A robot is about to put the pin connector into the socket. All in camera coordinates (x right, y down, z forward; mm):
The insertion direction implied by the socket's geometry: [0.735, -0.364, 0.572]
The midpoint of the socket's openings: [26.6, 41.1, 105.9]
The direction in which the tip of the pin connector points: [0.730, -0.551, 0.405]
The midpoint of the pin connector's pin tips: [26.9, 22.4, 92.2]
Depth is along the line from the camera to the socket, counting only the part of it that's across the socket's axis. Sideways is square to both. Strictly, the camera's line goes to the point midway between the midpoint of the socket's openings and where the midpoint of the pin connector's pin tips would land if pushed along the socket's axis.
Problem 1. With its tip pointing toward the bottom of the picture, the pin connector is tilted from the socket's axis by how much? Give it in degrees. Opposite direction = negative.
-4
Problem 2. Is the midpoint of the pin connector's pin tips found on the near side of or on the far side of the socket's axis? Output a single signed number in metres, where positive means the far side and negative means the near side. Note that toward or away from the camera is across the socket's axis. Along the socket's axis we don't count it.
-0.0221
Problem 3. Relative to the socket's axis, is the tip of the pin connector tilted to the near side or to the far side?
near side
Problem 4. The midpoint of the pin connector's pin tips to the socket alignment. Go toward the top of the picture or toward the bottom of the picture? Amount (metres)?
down, 0.0070 m
